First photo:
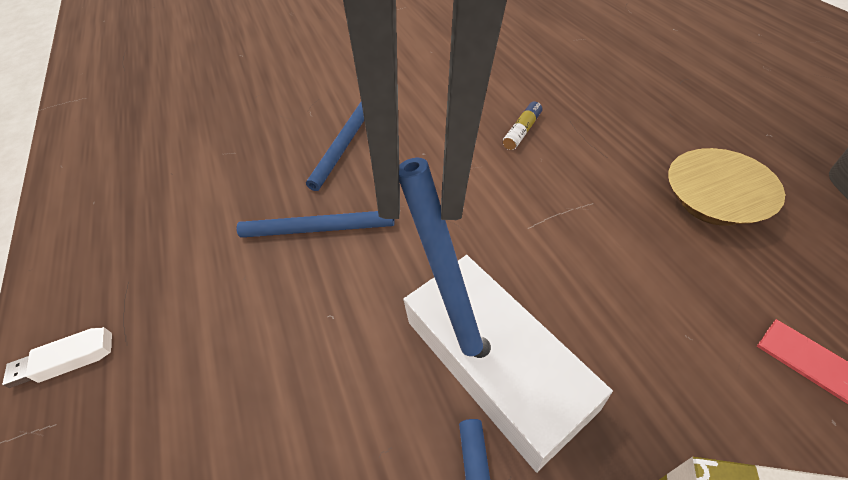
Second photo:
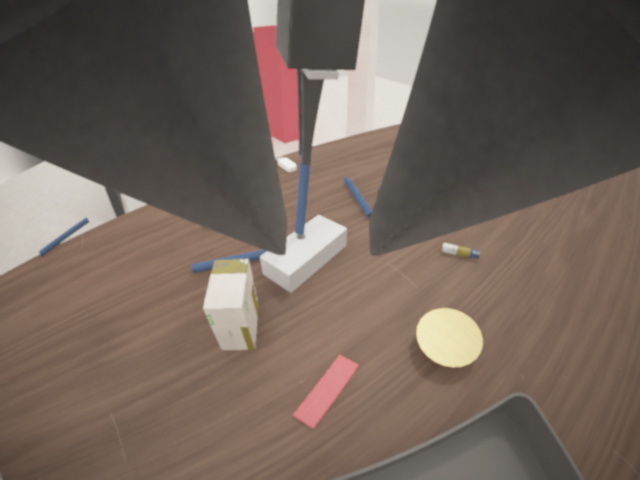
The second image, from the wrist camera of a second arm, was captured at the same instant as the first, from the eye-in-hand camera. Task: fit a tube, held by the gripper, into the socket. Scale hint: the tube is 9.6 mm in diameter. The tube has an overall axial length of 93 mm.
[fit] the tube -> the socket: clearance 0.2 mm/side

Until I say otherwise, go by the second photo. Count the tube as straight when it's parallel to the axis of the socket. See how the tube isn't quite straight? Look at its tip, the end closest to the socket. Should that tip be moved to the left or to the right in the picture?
Right
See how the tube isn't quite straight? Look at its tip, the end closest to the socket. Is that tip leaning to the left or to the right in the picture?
Left
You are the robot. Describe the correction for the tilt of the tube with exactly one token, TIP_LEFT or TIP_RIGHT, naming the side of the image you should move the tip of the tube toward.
TIP_RIGHT
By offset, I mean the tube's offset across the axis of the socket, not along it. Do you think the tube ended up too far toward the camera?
No
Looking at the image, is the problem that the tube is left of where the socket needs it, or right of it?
It's left of it.
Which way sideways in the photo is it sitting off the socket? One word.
left
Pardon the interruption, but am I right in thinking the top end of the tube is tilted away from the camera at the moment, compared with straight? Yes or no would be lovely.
Yes
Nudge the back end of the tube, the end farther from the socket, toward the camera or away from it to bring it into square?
Toward the camera
